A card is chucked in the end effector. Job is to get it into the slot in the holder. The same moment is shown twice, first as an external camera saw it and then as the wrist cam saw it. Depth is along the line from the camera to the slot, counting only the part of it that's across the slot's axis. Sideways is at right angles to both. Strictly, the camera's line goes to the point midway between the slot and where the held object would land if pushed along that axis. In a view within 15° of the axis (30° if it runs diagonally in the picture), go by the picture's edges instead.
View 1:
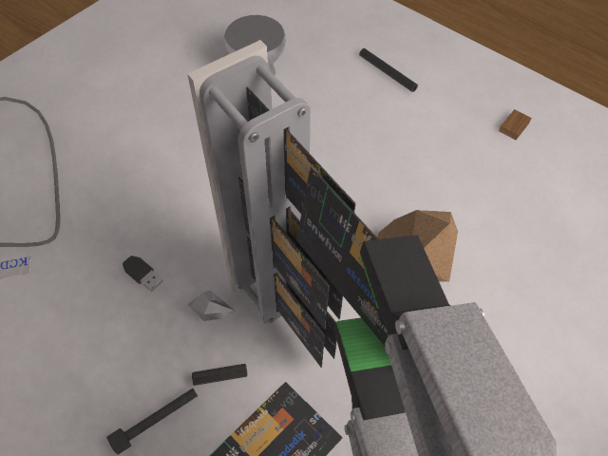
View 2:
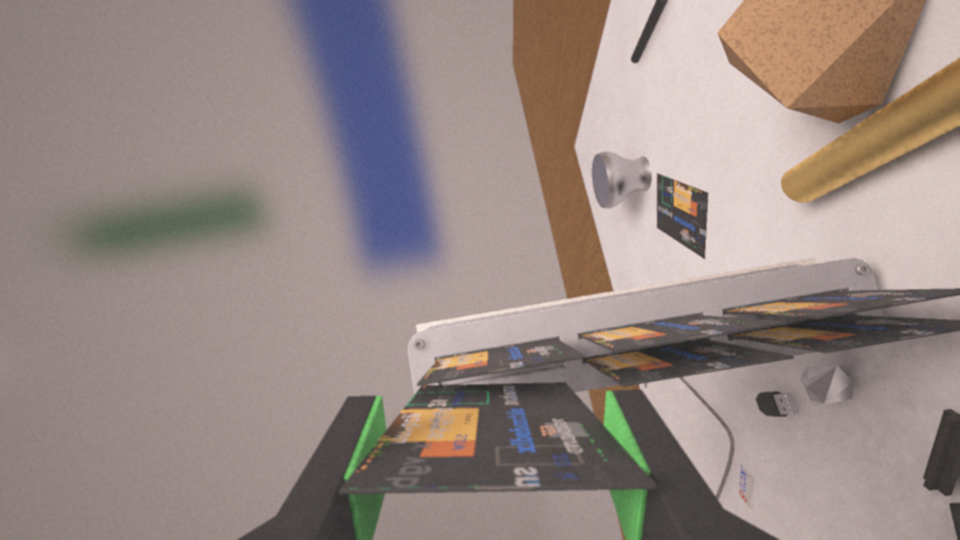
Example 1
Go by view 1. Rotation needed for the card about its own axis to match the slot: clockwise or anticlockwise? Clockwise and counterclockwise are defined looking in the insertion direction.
Anticlockwise
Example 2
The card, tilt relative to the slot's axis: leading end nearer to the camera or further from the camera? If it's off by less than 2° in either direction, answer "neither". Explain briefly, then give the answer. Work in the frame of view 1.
If it were straight, the card would be seen about 62° from end-on
It's seen about 62° from end-on
Its back end leans 62 - 62 = 0°
So: neither
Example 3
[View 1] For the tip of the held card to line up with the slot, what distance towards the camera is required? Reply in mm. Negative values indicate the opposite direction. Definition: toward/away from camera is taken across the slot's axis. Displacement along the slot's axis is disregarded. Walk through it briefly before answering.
Leading end at [303, 205], slot at [269, 176]
Gap along the axis ≈ 26.2 mm
Pushed straight in, it lands at [272, 169]
Its miss has a component of 3.1 px nearer to the camera
Scale that way ≈ 1.08 px/mm
Offset = 3.1 / 1.08 = 2.9 mm
So: -2.9
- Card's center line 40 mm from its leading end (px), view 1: [355, 265]
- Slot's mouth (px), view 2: [502, 374]
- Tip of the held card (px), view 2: [493, 384]
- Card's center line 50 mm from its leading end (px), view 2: [494, 425]
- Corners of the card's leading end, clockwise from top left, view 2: [425, 385], [561, 381], [561, 384], [425, 387]
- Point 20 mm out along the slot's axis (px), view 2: [503, 384]
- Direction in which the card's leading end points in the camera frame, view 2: [0.03, 0.07, 1.00]
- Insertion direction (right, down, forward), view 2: [0.03, 0.07, 1.00]
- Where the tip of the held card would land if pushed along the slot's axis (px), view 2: [493, 372]
